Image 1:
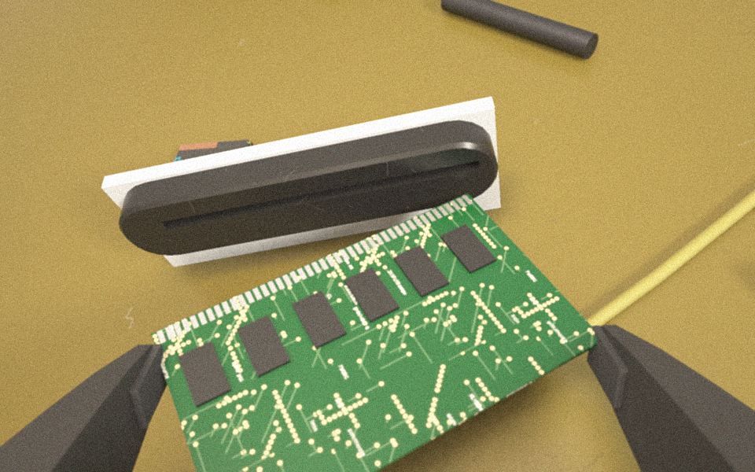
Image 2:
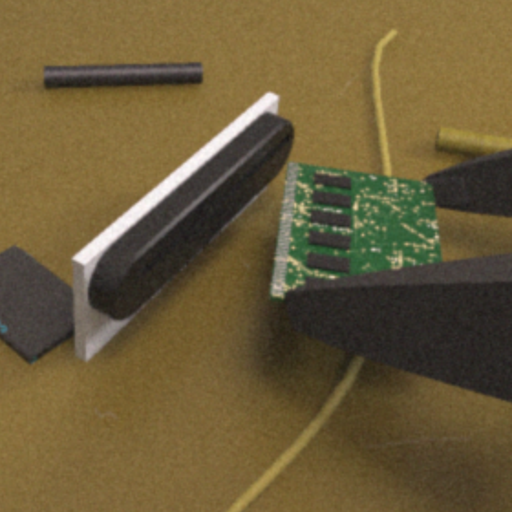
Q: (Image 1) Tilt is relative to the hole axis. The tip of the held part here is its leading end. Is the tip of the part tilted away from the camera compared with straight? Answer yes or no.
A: yes
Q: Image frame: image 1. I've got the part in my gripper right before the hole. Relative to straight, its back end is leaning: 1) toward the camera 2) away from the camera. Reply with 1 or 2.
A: 1
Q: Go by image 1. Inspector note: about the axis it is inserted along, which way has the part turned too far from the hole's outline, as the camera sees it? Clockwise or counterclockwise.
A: clockwise
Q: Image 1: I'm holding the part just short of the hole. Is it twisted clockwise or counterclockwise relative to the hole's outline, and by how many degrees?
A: Clockwise, 11 degrees.
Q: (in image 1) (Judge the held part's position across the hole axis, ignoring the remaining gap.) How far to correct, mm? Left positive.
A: 1.6 mm
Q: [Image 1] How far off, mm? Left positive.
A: -1.6 mm
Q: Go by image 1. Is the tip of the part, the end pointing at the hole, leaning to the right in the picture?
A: No
